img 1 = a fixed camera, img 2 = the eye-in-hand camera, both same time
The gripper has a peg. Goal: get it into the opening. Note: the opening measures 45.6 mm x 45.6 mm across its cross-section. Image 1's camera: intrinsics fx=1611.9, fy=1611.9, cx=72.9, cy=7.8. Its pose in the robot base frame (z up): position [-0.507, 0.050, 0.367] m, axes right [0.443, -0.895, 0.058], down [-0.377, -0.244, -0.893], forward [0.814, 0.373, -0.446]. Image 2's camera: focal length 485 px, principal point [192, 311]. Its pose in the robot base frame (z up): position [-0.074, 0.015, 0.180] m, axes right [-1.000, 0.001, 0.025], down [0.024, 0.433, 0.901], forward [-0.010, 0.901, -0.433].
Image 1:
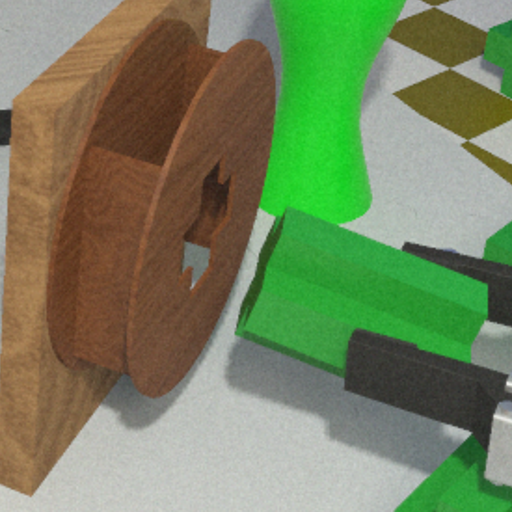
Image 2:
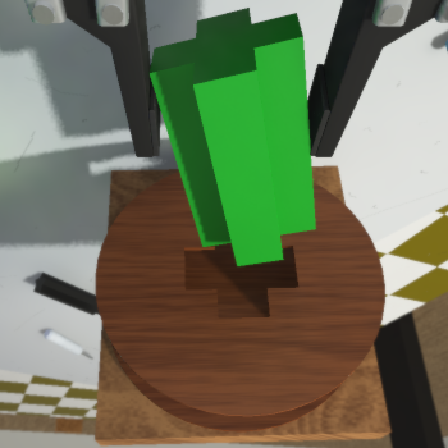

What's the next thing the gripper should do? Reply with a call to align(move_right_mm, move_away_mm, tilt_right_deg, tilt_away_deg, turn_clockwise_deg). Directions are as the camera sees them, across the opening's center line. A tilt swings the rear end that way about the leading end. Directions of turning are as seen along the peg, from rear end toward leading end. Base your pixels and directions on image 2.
align(-3.3, -7.7, 16, -11, -1)
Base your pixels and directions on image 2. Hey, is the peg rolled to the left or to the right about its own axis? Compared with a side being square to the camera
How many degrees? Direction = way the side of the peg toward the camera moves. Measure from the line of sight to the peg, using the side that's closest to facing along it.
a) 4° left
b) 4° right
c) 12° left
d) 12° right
a
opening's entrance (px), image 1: [208, 225]
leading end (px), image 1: [260, 270]
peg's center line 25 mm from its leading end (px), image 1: [335, 300]
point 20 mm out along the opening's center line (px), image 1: [267, 244]
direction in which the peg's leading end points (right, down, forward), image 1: [-0.93, -0.36, 0.06]
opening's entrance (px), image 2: [240, 267]
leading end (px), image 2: [256, 224]
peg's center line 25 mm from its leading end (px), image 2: [246, 168]
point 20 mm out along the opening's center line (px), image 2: [245, 239]
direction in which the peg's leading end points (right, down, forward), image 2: [0.24, 0.62, 0.74]
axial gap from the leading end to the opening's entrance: 20 mm
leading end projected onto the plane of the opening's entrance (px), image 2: [251, 253]
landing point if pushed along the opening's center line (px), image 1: [200, 250]
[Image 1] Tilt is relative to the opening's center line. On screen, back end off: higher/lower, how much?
Lower, 4°
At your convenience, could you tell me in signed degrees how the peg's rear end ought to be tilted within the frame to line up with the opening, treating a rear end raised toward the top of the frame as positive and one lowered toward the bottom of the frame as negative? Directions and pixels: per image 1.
+4°
